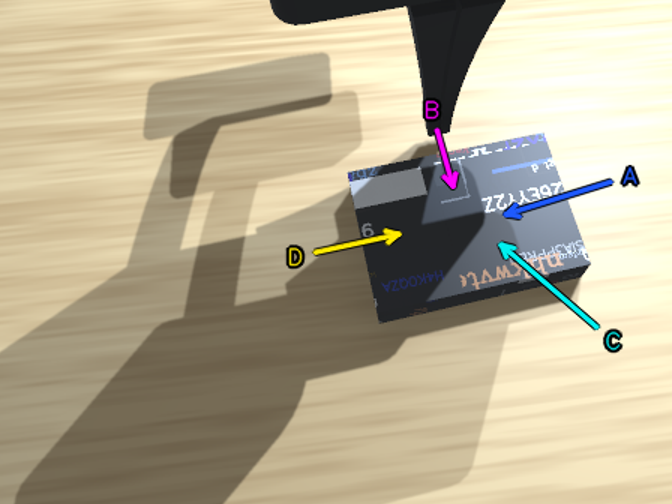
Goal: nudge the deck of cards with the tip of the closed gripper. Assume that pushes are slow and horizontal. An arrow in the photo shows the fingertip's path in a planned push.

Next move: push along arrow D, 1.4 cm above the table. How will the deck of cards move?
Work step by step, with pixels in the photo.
The push goes from [315, 252] to [398, 234].
In the photo, it goes mostly right.
The center of mass is at [464, 224].
The push's line passes through the center of mass.
Pushing right, through the center of mass, slides it with almost no turn.
Answer: It slides along with almost no turn.
